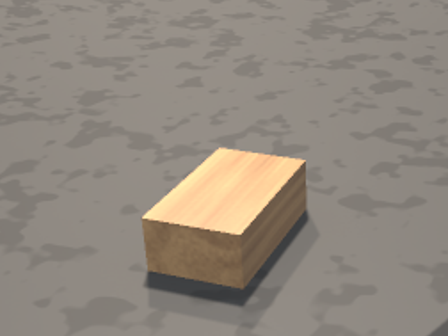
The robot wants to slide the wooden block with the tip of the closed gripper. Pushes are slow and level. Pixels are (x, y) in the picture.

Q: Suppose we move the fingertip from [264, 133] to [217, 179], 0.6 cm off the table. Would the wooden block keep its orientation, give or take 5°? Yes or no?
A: No
